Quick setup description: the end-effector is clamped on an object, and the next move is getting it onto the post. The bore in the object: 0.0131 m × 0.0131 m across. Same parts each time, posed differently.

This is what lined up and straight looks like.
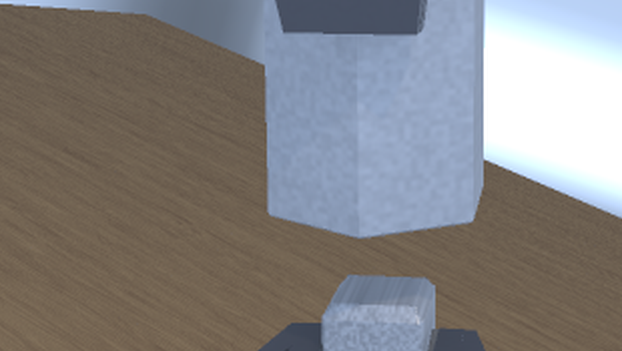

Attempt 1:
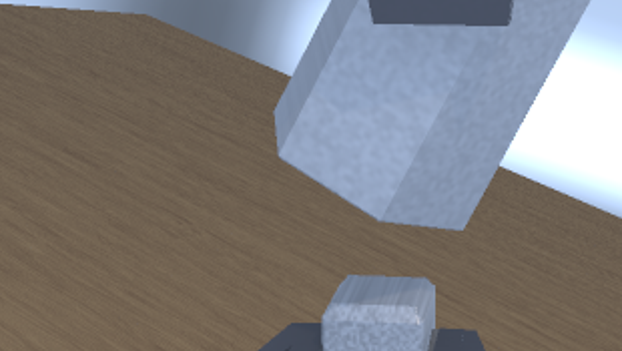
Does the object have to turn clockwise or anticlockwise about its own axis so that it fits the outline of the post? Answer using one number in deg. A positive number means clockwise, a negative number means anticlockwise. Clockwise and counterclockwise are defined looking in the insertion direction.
+18
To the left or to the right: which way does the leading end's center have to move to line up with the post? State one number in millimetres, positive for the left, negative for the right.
-1.8
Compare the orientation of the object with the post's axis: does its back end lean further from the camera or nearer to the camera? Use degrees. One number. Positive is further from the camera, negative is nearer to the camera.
-5
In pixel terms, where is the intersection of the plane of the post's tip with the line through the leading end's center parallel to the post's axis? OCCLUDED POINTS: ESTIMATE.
(366, 290)

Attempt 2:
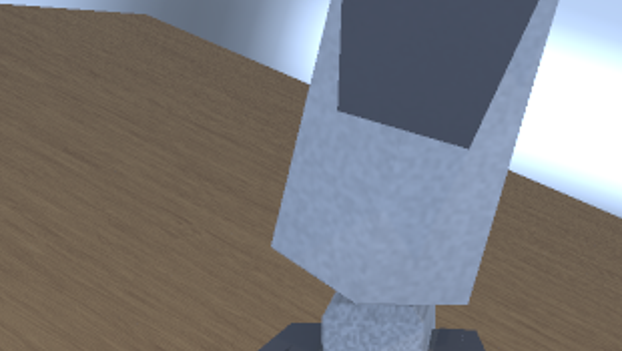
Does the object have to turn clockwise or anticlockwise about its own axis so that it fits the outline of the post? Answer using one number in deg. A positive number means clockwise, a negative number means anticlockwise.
0
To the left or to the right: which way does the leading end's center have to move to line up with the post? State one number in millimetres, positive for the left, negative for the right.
-0.1
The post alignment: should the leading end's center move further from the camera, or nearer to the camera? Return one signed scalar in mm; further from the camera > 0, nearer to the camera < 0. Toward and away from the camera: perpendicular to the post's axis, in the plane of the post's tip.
-0.1
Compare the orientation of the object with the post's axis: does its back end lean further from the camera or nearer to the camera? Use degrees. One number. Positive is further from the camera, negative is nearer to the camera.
-9
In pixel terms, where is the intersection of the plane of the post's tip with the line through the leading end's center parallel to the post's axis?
(379, 290)
